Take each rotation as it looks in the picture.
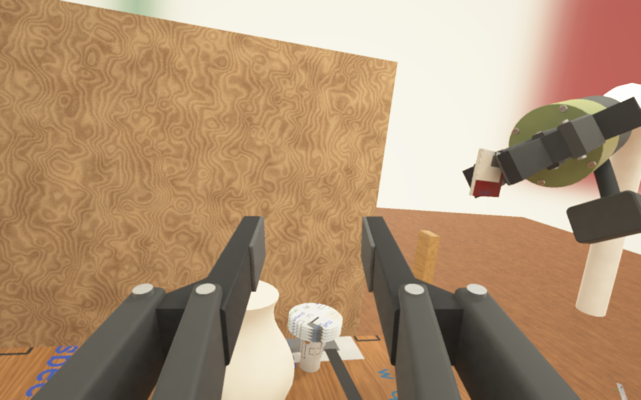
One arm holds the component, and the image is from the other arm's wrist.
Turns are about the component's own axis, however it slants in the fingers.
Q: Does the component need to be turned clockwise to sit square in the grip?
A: No
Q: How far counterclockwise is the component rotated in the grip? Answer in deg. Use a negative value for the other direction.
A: -31.5
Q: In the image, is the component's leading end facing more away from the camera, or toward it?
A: Toward
